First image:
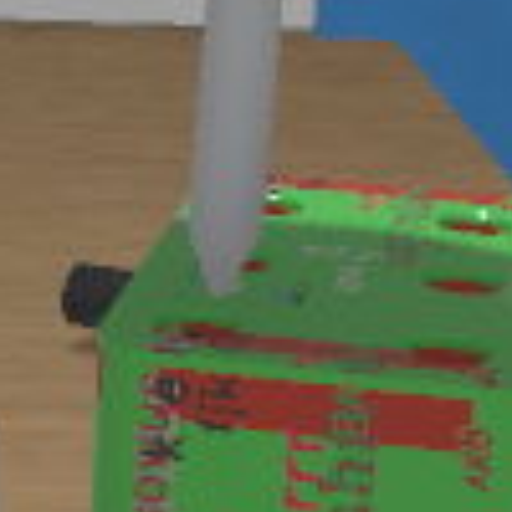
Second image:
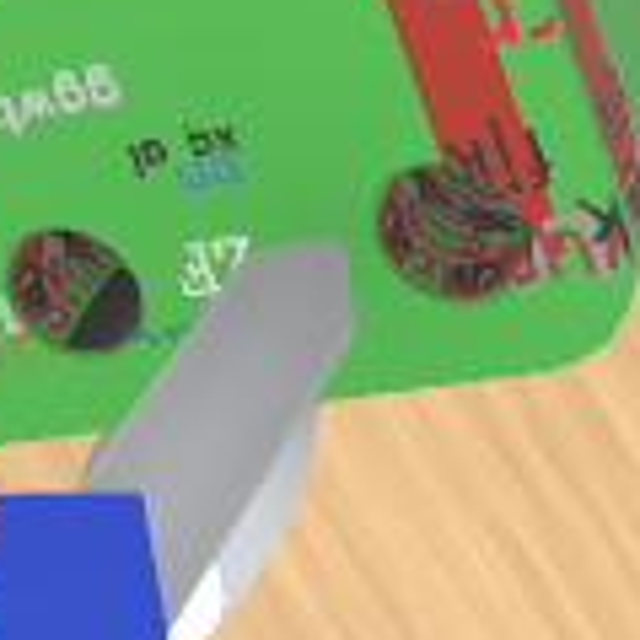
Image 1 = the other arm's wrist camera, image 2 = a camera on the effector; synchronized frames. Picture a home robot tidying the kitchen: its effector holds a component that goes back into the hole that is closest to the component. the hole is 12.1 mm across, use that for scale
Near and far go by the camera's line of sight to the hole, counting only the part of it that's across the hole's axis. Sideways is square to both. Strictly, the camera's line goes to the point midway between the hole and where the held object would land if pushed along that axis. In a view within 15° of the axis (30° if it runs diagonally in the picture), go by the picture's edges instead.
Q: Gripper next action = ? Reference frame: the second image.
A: Swing the component's rear end 3.3° right, pivoting on its tip. Shift the component 7.6 mm right and 5.0 mm toward the camera. Then push it straight in.
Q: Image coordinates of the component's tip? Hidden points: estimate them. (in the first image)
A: (218, 294)
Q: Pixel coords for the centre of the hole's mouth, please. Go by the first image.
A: (196, 323)
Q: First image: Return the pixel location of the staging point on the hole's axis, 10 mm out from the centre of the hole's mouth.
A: (200, 252)
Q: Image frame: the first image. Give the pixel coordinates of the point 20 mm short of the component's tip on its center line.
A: (231, 152)
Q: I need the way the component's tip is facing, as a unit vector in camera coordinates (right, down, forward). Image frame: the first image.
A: [-0.07, 0.98, 0.21]
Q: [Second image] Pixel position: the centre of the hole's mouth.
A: (447, 238)
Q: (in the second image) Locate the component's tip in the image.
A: (329, 249)
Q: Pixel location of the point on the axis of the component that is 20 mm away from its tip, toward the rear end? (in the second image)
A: (238, 385)
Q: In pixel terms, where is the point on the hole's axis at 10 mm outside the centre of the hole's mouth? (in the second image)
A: (415, 305)
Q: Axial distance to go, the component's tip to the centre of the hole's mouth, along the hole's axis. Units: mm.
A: 1.6 mm
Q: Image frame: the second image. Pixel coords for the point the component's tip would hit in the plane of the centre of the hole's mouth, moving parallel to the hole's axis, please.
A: (335, 239)
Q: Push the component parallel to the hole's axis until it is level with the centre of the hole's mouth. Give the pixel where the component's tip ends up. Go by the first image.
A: (217, 305)
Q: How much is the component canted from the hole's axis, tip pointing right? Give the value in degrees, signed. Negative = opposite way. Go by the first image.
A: -1.8
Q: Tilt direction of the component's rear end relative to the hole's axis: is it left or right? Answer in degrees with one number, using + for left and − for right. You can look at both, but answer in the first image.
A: -1.8
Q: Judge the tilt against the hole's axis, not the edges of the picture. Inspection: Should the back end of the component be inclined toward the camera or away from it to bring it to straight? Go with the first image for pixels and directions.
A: The back end should be inclined 3.0° toward the camera.
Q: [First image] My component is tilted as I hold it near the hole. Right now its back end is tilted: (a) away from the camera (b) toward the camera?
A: a
